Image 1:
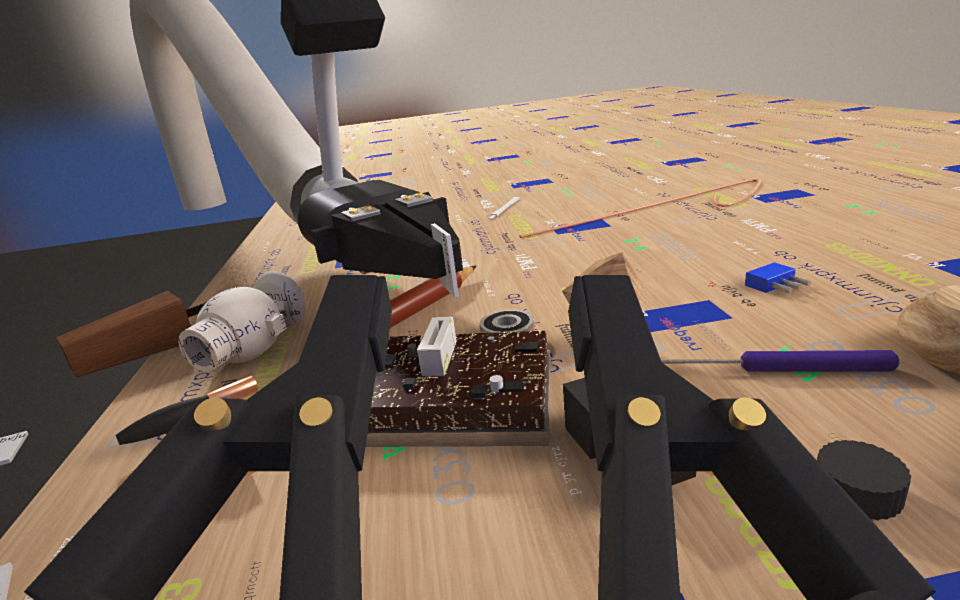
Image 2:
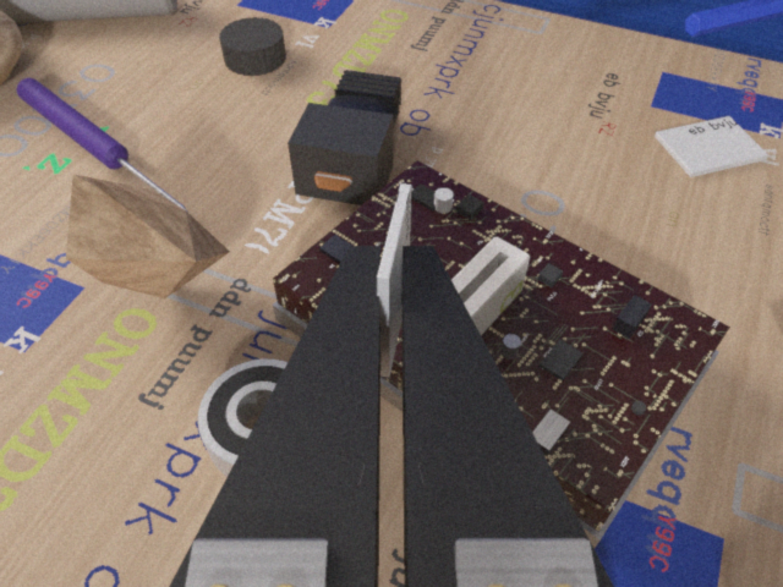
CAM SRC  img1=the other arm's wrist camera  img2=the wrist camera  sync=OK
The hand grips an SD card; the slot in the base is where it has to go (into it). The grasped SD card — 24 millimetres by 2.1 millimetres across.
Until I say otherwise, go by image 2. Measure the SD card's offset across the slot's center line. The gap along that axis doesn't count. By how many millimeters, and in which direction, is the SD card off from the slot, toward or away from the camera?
23 mm toward the camera

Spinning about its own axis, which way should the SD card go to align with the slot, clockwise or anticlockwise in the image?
It should go clockwise.

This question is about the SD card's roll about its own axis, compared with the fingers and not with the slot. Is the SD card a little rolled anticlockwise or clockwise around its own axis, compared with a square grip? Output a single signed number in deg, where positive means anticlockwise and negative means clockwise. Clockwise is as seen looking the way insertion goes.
-10
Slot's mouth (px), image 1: (435, 332)
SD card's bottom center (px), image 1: (449, 289)
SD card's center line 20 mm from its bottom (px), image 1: (443, 252)
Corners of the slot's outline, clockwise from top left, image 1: (438, 320), (443, 320), (433, 344), (427, 345)
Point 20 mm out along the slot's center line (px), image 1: (429, 293)
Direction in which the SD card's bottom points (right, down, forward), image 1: [0.11, 0.91, 0.40]
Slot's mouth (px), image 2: (476, 282)
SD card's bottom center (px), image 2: (394, 330)
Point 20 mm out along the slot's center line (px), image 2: (485, 225)
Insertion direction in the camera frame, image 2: [0.00, 0.63, 0.78]
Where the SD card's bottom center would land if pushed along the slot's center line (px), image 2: (394, 353)
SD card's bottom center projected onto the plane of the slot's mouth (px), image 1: (451, 305)
